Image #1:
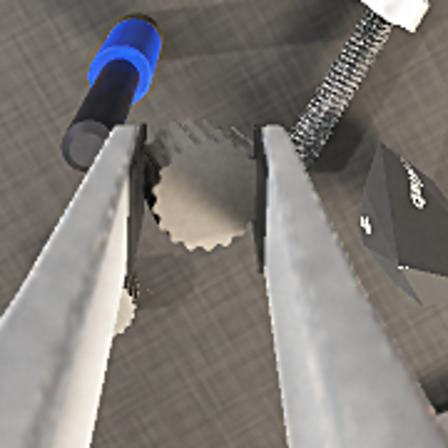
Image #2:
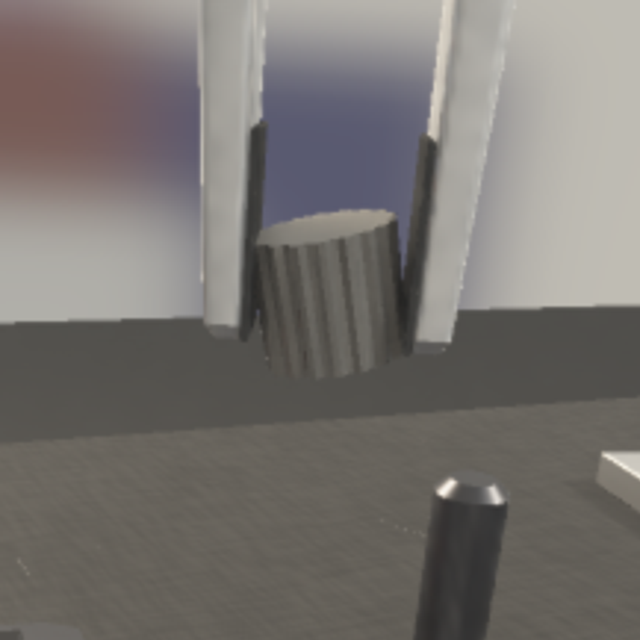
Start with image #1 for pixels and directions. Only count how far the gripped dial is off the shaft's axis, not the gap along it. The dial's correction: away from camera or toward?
Away from the camera.
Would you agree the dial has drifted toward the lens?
Yes
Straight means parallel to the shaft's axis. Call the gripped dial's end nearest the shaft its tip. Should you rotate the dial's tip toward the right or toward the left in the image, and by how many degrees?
Toward the right, 11.7°
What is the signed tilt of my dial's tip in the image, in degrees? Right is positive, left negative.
-11.7°
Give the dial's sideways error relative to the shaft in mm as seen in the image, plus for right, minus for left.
+16 mm
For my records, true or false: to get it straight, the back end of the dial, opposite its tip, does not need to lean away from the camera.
False
